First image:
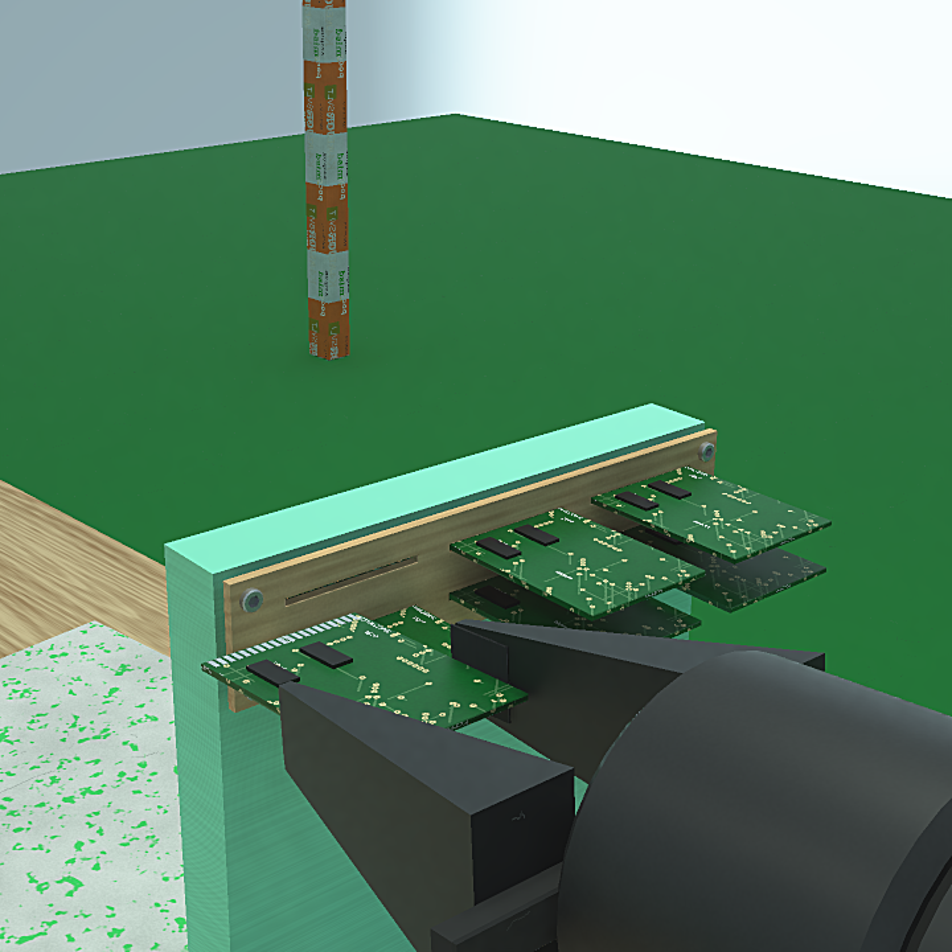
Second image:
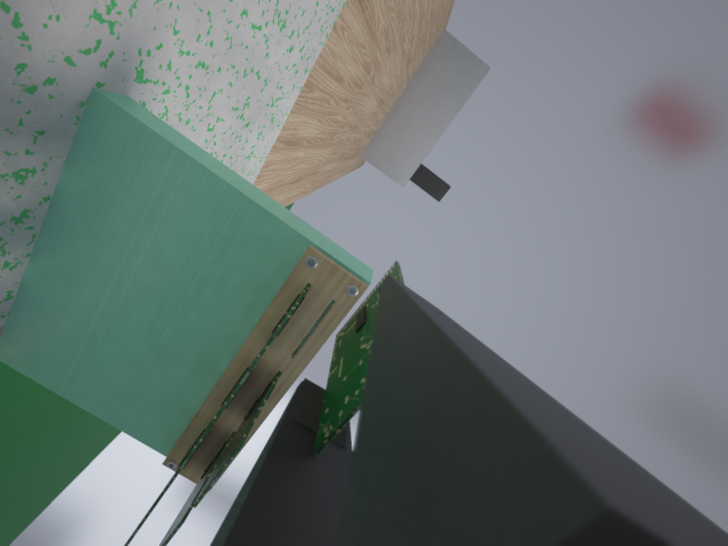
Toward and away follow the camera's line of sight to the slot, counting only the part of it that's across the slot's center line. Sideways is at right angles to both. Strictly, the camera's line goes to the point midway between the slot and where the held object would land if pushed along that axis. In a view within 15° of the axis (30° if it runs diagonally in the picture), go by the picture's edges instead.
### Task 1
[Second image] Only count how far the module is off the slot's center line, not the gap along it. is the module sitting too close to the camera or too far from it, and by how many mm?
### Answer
too close to the camera, 38.6 mm

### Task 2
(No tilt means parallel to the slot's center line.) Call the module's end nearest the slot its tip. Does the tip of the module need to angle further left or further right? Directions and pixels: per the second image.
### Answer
Further right

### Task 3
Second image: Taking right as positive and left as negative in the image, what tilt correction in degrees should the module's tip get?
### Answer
4°

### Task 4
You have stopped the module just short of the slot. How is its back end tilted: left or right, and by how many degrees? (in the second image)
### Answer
Right, 4°

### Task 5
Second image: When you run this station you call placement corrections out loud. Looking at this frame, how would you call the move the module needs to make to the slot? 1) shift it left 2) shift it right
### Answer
1

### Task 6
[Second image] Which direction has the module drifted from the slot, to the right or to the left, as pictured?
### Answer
It has drifted to the right.

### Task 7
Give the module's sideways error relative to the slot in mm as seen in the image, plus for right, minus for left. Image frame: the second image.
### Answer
+18.8 mm
